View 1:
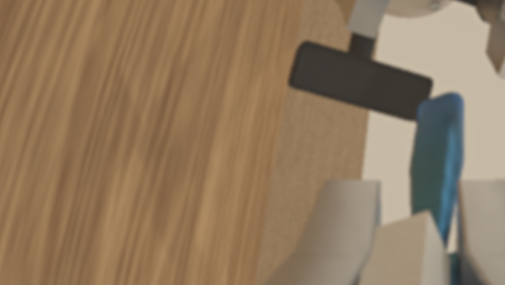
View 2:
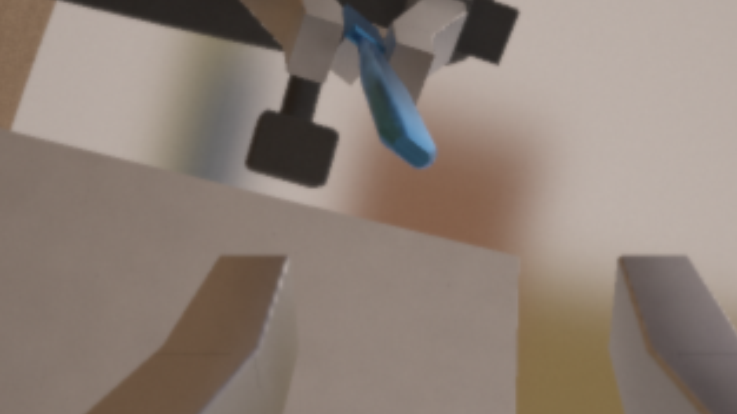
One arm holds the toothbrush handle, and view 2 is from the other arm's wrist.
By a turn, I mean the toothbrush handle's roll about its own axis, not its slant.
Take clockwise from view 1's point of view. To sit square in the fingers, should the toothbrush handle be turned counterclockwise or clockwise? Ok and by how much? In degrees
22° clockwise
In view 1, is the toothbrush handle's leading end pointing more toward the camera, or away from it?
away
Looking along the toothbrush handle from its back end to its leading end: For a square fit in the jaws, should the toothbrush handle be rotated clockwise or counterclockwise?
clockwise
